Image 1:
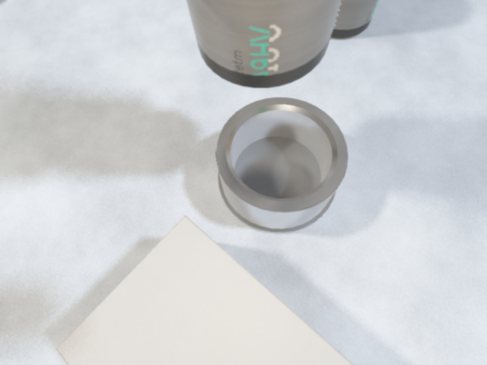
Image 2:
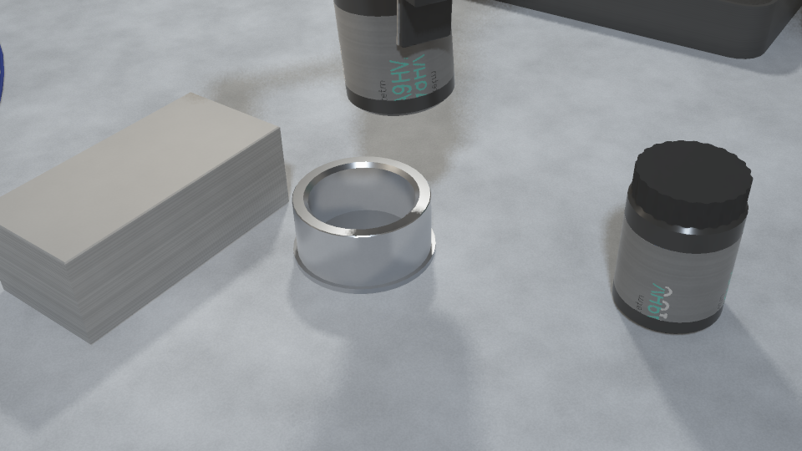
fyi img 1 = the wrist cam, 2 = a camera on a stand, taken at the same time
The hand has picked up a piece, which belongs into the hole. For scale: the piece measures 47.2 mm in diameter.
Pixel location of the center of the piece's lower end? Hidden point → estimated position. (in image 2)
(401, 91)

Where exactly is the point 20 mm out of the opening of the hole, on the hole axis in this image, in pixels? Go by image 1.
(285, 125)

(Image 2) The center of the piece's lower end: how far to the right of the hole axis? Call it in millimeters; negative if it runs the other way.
+19.6

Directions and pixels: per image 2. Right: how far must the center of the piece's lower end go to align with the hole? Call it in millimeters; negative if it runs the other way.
-19.6

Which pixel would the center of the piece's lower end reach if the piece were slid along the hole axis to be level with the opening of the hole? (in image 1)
(260, 115)

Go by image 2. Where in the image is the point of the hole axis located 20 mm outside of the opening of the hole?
(359, 157)

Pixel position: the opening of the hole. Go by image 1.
(281, 149)

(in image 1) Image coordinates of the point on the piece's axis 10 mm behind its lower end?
(262, 14)

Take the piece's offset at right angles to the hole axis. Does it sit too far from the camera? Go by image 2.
Yes.

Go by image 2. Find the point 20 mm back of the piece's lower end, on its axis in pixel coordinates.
(396, 49)

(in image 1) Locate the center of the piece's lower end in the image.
(262, 38)

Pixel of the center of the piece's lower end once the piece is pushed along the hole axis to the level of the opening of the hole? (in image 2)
(403, 179)

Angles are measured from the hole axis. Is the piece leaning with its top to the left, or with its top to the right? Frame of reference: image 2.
Top to the left

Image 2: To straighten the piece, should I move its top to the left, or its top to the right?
Top to the right

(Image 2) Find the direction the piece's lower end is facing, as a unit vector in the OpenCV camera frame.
[0.09, 0.80, 0.59]

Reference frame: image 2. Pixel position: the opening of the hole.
(361, 193)

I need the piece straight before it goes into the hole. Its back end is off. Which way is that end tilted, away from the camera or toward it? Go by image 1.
Toward the camera.

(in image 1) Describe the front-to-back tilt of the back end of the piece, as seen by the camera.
Leaning toward the camera

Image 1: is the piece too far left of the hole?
yes
